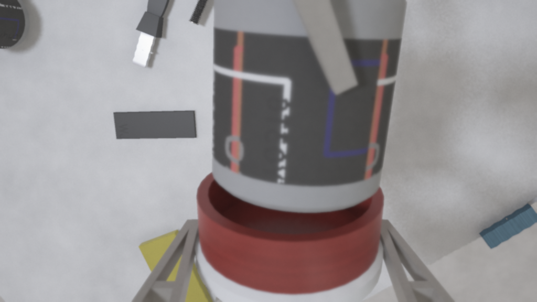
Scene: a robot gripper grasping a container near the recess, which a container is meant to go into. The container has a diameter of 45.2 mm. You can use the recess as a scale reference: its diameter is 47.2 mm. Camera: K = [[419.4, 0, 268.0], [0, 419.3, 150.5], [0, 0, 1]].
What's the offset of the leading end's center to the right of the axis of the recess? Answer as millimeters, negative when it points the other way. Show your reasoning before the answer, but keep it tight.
Leading end at (294, 177), recess at (289, 188)
Gap along the axis ≈ 5.8 mm
Pushed straight in, it lands at (294, 196)
Its miss has a component of 5.0 px to the right
Scale that way ≈ 3.5 px/mm
Offset = 5.0 / 3.5 = 1.4 mm
Answer: 1.4
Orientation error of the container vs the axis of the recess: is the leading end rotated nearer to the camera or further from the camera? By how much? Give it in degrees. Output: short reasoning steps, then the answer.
If it were straight, the container would be seen about 64° from end-on
It's seen about 68° from end-on
Its tail end leans 68 - 64 = 4° further from the camera, so its leading end points nearer to the camera
Answer: Nearer, 4°
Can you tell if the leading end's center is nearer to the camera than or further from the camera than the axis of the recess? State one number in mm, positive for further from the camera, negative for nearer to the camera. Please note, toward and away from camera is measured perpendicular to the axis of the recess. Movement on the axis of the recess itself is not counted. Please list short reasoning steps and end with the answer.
Leading end at (294, 177), recess at (289, 188)
Gap along the axis ≈ 5.8 mm
Pushed straight in, it lands at (294, 196)
Its miss has a component of 7.8 px nearer to the camera
Scale that way ≈ 1.64 px/mm
Offset = 7.8 / 1.64 = 4.8 mm
Answer: -4.8
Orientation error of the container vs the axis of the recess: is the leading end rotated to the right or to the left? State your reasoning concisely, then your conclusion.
Leading end at (294, 177)
30 mm back along its center line: (303, 68)
If it were straight, that would be at (297, 69)
The difference has a component of 5.9 px to the right
At about 4.0 px/mm, that's 5.9 / 4.0 = 1.5 mm
Its tail end leans asin(1.5 / 30) = 3° that way, so its leading end points to the left
Answer: Left
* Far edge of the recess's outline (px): (290, 157)
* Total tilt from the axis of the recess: 5°
